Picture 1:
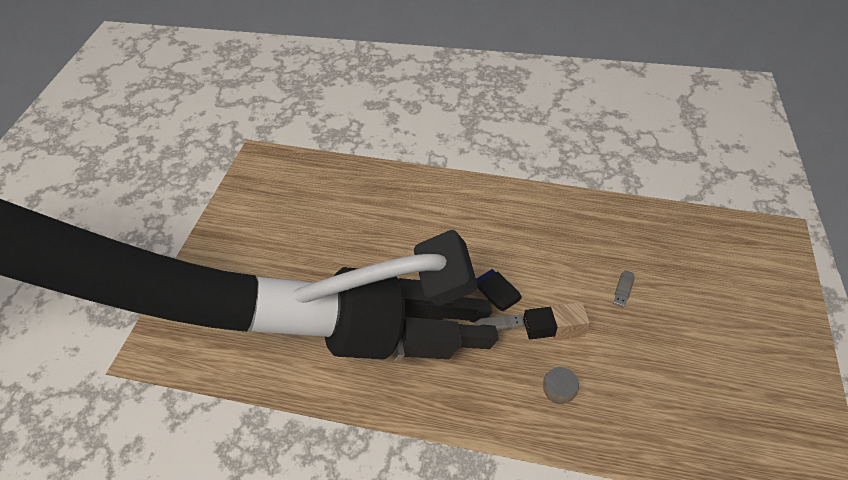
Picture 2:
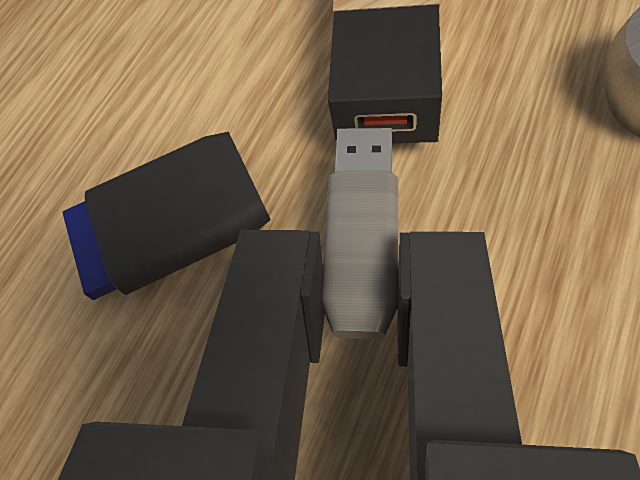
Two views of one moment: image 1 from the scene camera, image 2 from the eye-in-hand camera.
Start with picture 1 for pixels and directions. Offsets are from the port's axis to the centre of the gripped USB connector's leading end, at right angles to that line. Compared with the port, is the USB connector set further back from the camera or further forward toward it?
Further back

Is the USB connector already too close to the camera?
No

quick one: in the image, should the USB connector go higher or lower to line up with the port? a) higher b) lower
b

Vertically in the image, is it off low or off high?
High

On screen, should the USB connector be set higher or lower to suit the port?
lower
